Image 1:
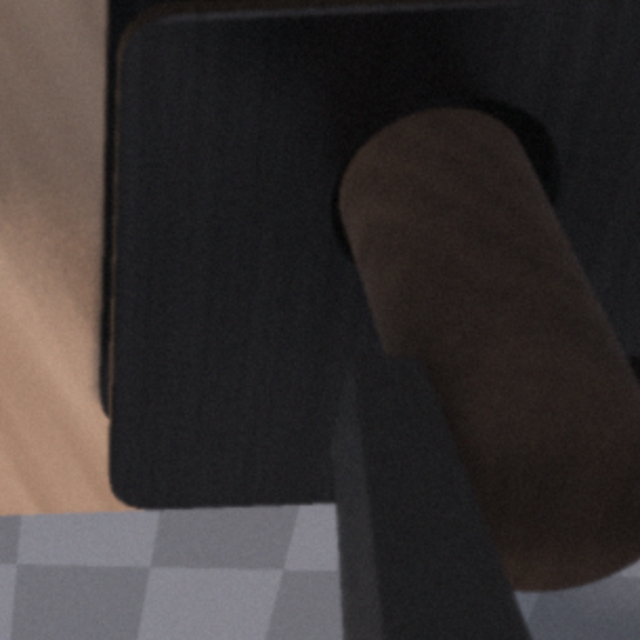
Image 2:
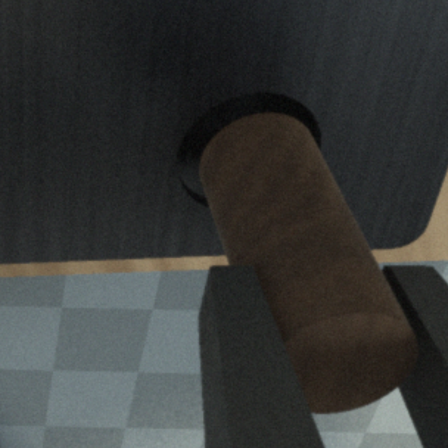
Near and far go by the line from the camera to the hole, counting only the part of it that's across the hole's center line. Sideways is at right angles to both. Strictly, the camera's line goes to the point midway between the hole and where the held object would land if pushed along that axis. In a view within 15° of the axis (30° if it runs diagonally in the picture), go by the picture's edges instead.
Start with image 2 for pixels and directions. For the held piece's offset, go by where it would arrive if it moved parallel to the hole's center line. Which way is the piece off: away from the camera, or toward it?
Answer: away
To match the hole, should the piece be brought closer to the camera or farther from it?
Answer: Closer
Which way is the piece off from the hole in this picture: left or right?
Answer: right
